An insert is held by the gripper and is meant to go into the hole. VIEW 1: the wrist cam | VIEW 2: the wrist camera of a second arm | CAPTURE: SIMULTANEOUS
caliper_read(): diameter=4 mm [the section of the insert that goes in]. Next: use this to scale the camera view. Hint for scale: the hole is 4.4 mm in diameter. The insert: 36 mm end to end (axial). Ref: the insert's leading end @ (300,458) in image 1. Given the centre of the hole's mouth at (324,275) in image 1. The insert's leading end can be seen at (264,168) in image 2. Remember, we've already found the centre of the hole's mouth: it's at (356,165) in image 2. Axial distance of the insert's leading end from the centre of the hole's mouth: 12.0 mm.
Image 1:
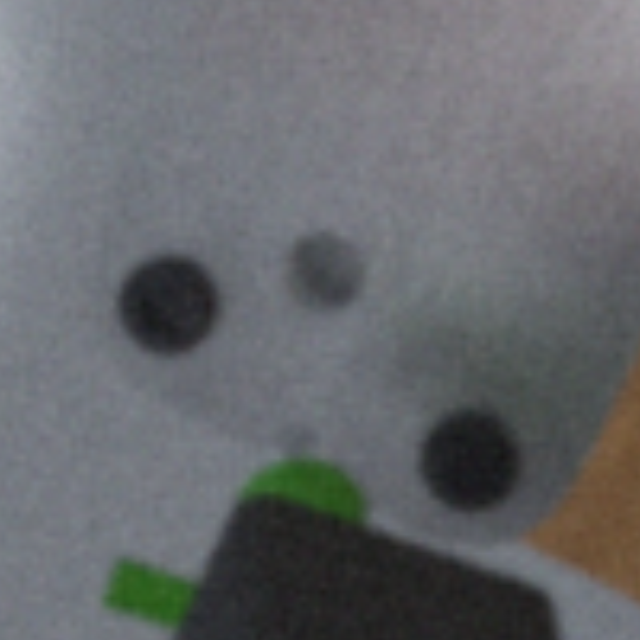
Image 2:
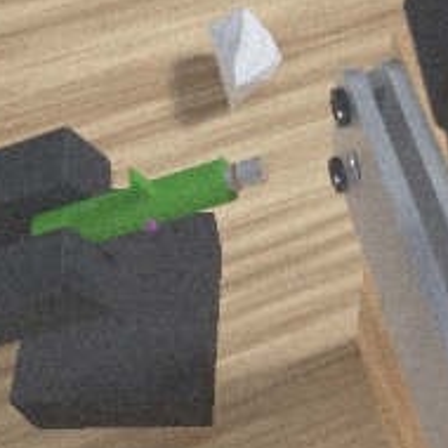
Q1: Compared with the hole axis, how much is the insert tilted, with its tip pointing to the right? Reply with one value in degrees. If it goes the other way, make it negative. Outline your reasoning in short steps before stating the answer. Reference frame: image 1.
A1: Tip at (300,458)
10 mm back along its center line: (302,565)
If it were straight, that would be at (246,514)
The difference has a component of 52.5 px to the right
At about 20.48 px/mm, that's 52.5 / 20.48 = 2.6 mm
Its rear end leans asin(2.6 / 10) = 15° that way, so its tip points to the left
=> -15

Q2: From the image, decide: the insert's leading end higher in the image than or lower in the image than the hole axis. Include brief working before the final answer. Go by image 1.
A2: Tip at (300,458), hole at (324,275)
Gap along the axis ≈ 12.0 mm
Pushed straight in, it lands at (357,400)
Its miss has a component of 122.8 px toward the bottom of the picture
Scale that way ≈ 17.73 px/mm
Offset = 122.8 / 17.73 = 6.9 mm
=> Lower

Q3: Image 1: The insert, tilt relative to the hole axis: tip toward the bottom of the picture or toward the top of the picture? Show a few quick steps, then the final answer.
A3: Tip at (300,458)
10 mm back along its center line: (302,565)
If it were straight, that would be at (246,514)
The difference has a component of 50.8 px toward the bottom of the picture
At about 20.52 px/mm, that's 50.8 / 20.52 = 2.5 mm
Its rear end leans asin(2.5 / 10) = 14° that way, so its tip points toward the top of the picture
=> Up
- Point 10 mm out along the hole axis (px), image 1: (275,313)
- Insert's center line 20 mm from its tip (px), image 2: (140,206)
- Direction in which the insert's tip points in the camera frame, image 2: [0.94, -0.30, -0.18]
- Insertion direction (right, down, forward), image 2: [0.96, -0.22, 0.17]
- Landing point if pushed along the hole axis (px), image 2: (343,148)

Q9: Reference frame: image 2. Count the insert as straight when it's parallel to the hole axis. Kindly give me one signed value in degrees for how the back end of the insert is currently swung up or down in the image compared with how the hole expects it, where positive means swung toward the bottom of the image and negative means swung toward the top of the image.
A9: +3°

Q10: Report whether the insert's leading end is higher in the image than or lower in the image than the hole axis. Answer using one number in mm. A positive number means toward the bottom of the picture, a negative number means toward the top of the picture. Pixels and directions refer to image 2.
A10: -2.8

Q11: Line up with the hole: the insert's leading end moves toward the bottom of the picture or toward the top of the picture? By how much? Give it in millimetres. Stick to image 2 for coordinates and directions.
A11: 2.8 mm down
